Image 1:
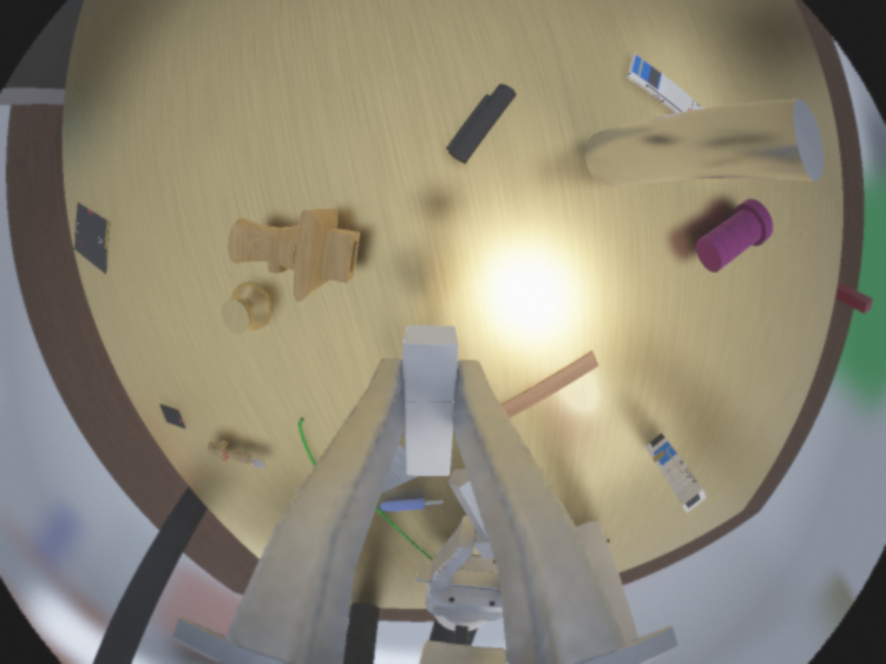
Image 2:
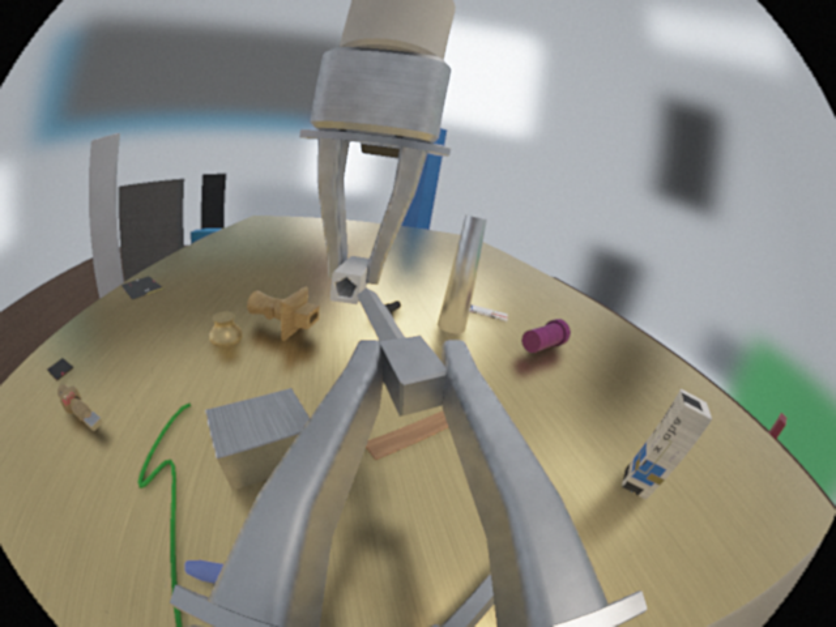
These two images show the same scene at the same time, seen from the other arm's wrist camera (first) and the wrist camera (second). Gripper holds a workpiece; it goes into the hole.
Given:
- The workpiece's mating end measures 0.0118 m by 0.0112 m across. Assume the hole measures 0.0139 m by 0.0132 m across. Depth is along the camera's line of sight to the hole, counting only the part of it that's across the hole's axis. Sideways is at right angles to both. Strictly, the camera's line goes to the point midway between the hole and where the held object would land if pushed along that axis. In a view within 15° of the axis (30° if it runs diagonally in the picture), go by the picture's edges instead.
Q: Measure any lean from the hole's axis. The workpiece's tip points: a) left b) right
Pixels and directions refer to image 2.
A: a
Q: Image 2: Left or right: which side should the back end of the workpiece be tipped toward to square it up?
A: Left
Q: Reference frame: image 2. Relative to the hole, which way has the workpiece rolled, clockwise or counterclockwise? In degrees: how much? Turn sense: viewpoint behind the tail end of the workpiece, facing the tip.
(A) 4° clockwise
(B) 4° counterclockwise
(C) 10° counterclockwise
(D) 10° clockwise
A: C
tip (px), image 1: (460, 477)
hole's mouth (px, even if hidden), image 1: (428, 460)
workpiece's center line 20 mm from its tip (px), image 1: (471, 499)
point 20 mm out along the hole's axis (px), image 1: (427, 489)
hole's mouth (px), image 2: (345, 288)
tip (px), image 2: (366, 296)
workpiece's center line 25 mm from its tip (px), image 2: (377, 316)
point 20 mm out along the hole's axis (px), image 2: (338, 298)
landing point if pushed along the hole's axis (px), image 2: (369, 291)
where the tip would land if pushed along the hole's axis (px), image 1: (462, 461)
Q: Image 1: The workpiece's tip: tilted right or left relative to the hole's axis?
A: left
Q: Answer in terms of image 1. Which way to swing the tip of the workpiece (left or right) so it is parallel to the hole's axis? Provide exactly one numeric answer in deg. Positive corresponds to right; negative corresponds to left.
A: 21
